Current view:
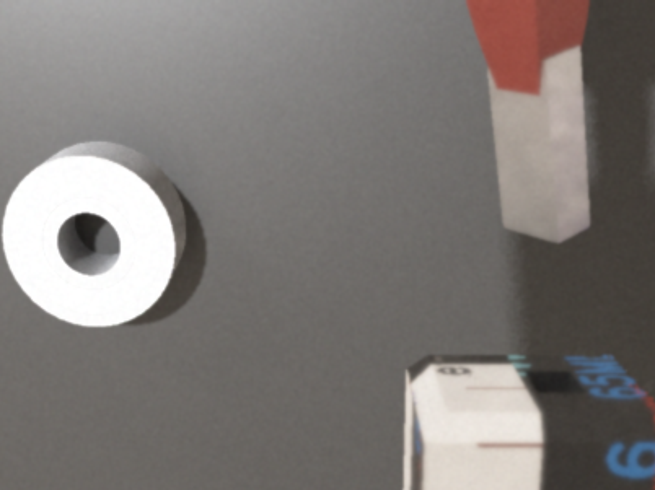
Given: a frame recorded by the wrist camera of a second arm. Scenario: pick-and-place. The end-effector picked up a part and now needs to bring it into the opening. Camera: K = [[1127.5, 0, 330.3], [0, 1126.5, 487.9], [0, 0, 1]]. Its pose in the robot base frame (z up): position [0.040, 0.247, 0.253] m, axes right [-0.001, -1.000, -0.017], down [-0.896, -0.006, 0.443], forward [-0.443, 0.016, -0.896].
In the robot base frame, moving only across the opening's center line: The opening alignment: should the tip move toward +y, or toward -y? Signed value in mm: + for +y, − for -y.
-0.4
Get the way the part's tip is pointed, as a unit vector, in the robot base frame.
[-0.97, -0.18, -0.14]
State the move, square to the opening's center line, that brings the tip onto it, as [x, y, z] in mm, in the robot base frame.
[0.6, -0.4, 6.2]
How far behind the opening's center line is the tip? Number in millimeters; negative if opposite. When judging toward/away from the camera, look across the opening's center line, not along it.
6.1
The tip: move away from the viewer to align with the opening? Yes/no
no
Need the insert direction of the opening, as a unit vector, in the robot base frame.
[-1.00, 0.00, 0.09]
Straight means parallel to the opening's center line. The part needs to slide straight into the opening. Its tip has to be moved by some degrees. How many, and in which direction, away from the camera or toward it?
15 degrees, toward the camera.
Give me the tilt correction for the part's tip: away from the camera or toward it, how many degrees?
Toward the camera, 15°
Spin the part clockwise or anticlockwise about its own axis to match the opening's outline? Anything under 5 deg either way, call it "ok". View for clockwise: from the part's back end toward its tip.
clockwise
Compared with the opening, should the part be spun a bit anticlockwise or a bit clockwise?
clockwise
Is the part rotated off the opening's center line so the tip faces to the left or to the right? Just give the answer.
right
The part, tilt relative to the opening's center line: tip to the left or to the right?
right
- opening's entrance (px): (554, 381)
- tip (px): (546, 228)
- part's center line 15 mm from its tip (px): (531, 40)
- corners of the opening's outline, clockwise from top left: (524, 371), (569, 371), (586, 393), (537, 393)
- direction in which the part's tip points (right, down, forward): [0.18, 0.81, 0.56]
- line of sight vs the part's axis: 67 deg
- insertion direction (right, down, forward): [0.00, 0.93, 0.36]
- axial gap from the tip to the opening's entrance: 11.4 mm
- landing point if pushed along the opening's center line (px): (537, 362)
